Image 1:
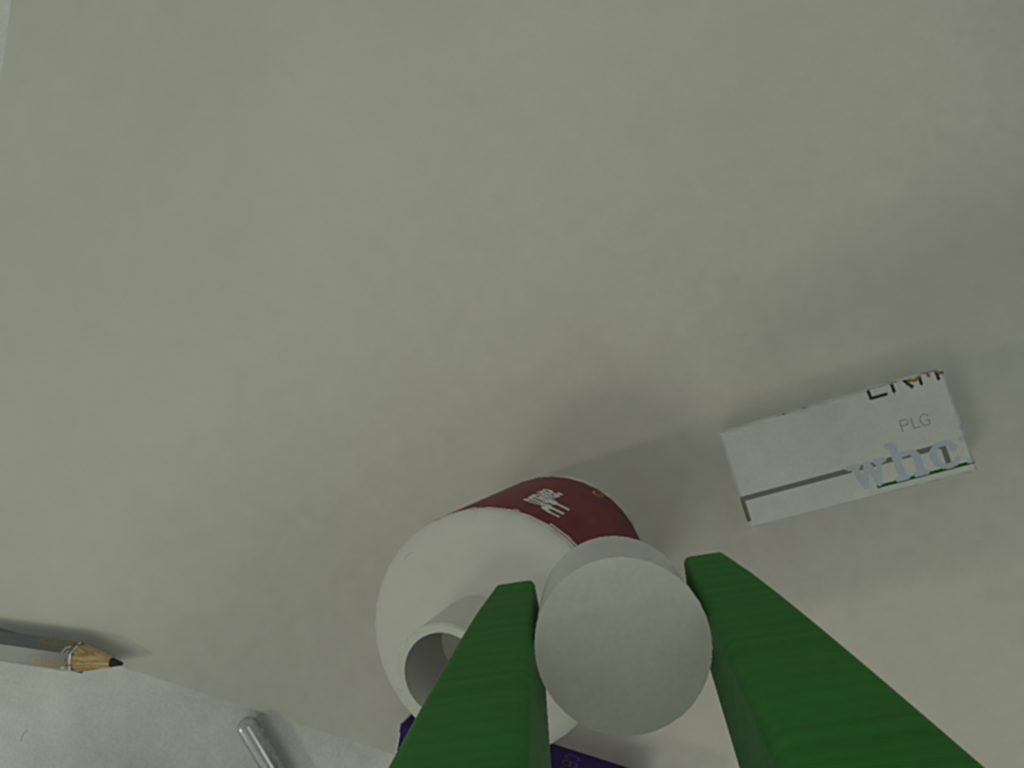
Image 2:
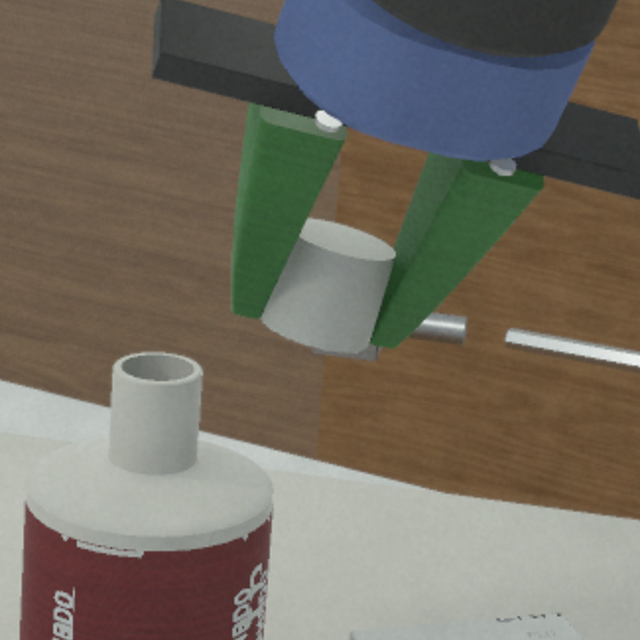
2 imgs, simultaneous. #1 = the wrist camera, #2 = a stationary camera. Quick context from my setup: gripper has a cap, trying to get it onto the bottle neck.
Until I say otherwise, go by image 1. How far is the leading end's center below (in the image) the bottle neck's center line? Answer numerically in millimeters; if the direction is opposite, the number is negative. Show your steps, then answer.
Leading end at (614, 610), bottle neck at (443, 674)
Gap along the axis ≈ 4.8 mm
Pushed straight on, it lands at (619, 602)
Its miss has a component of 87.7 px up in the image
Scale that way ≈ 6.12 px/mm
Offset = 87.7 / 6.12 = 14.3 mm
So: -14.3
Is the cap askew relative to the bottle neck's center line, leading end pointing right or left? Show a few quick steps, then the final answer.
Leading end at (614, 610)
10 mm back along its center line: (618, 626)
If it were straight, that would be at (603, 629)
The difference has a component of 14.3 px right
At about 7.08 px/mm, that's 14.3 / 7.08 = 2.0 mm
Its rear end leans asin(2.0 / 10) = 12° that way, so its leading end points left
So: Left
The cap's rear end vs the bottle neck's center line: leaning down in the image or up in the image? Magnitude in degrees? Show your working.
Leading end at (614, 610)
10 mm back along its center line: (618, 626)
If it were straight, that would be at (603, 629)
The difference has a component of 3.3 px up in the image
At about 7.1 px/mm, that's 3.3 / 7.1 = 0.5 mm
Its rear end leans asin(0.5 / 10) = 3° that way, so its leading end points down in the image
So: 3° up
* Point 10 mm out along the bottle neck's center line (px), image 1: (420, 696)
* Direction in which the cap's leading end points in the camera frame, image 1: [0.07, 0.05, 1.00]
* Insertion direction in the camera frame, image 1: [0.27, 0.00, 0.96]
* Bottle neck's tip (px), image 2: (158, 367)
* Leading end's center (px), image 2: (314, 330)
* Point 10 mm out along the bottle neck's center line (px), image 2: (160, 319)
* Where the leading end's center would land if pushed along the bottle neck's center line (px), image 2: (312, 353)
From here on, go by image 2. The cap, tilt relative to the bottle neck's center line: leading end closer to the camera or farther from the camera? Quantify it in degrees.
2° closer
